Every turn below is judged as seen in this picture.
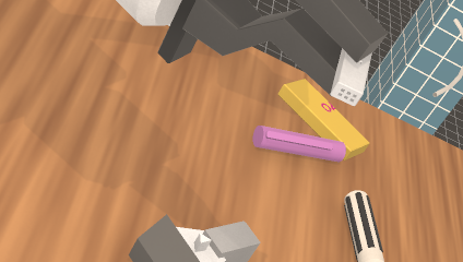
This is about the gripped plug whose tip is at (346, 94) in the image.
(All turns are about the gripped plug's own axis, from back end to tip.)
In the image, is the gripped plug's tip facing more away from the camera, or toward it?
toward
